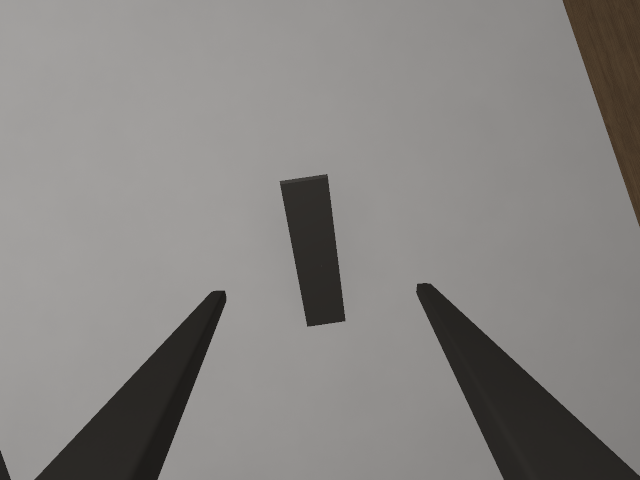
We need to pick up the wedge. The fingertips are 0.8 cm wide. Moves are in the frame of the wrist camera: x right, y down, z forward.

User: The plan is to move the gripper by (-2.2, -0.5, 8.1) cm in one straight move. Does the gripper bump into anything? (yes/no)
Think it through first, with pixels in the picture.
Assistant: Path of the gripper's tip: (321, 291) to (292, 268)
Height above the table: 7.1 cm to -1.0 cm
After 7.2 cm, a finger hits the table at (222, 276).
Answer: yes

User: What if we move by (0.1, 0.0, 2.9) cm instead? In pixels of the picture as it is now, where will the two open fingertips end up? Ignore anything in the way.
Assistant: (241, 286) and (403, 281)

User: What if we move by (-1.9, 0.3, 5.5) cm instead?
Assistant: (222, 285) and (365, 280)
